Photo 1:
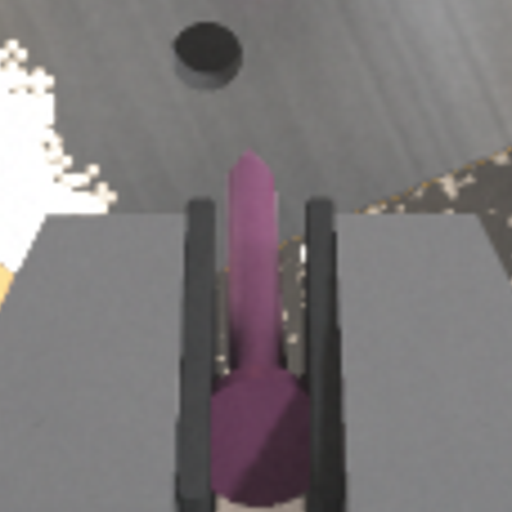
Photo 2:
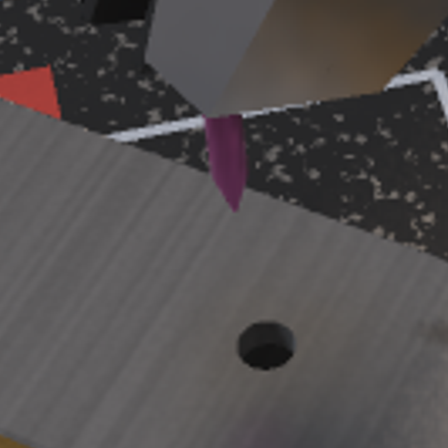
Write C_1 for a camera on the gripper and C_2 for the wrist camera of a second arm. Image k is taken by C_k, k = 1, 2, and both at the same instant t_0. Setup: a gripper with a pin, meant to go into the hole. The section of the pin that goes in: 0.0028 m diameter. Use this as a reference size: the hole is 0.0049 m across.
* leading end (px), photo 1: (248, 152)
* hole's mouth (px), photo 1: (206, 56)
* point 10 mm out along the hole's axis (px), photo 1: (201, 115)
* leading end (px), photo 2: (235, 209)
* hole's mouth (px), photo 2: (266, 345)
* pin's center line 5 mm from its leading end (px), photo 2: (228, 165)
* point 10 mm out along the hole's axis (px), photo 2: (257, 270)
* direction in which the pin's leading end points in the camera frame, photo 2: [0.03, 0.56, 0.83]
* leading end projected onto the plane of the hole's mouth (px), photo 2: (249, 319)
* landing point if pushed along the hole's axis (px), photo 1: (250, 64)
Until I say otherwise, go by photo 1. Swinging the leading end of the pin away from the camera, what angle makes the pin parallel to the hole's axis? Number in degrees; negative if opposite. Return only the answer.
0.5
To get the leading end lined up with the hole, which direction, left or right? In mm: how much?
2.9 mm left
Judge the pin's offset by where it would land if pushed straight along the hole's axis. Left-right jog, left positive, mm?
2.9 mm
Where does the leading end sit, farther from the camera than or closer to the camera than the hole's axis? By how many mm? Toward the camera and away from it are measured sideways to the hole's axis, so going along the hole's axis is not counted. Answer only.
0.4 mm farther
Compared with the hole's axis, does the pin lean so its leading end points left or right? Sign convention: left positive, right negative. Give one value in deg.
1.4
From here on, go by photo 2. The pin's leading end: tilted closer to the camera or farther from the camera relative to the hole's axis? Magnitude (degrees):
1.4 deg closer
